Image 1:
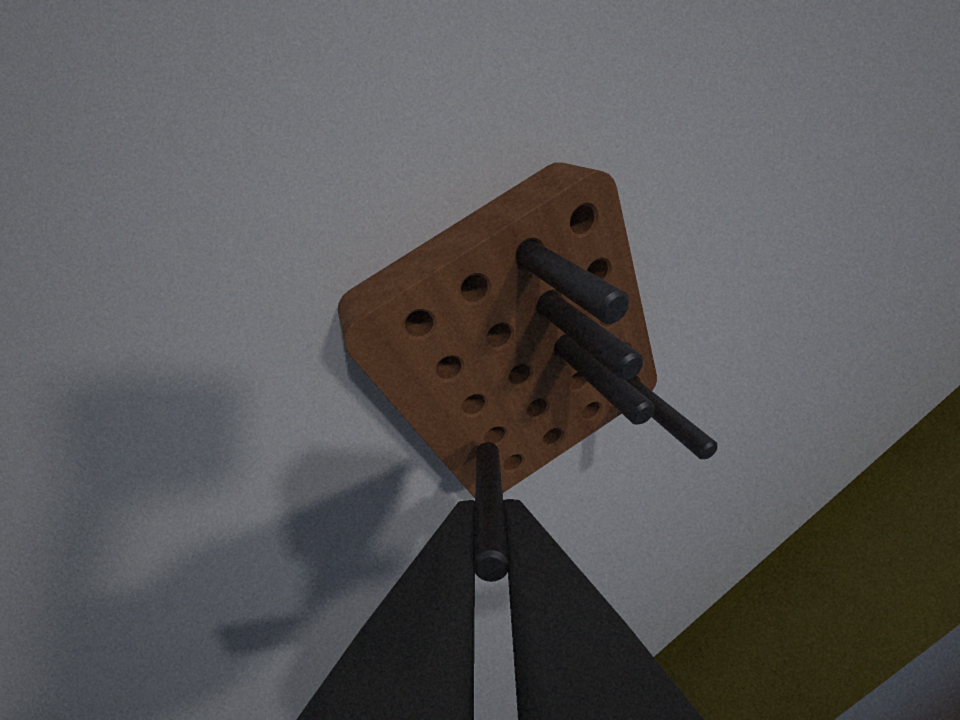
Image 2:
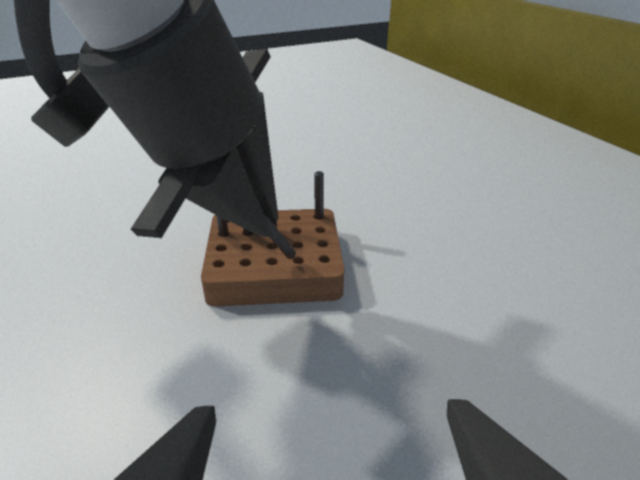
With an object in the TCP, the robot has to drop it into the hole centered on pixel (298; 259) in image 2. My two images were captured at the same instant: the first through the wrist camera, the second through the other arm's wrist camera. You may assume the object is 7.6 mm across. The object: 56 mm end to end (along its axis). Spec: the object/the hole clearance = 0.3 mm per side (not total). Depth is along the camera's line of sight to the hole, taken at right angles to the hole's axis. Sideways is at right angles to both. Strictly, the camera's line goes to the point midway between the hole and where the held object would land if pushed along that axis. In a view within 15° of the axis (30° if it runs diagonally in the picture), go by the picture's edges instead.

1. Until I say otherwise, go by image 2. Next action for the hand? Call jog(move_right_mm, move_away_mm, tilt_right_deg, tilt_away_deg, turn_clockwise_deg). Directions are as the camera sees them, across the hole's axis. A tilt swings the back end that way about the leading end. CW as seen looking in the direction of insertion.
jog(4.6, 4.7, 27, 11, 0)
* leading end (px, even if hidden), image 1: [487, 451]
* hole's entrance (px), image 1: [495, 437]
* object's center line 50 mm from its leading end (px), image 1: [490, 550]
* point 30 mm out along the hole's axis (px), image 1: [534, 500]
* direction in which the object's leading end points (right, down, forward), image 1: [0.01, -0.22, 0.98]
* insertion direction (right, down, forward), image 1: [-0.37, -0.49, 0.79]
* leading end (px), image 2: [291, 255]
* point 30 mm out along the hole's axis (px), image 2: [297, 224]
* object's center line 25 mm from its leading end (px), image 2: [273, 233]
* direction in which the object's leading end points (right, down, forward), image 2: [0.43, 0.60, 0.67]
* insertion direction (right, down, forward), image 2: [0.00, 0.82, 0.58]
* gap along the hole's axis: 8 mm
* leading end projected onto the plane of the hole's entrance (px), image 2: [292, 264]
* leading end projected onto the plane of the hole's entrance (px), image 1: [479, 436]
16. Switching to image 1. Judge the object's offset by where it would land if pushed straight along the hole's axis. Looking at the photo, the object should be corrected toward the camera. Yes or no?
No
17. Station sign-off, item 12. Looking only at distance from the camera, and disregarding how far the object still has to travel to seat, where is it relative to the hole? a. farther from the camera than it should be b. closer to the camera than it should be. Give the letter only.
b
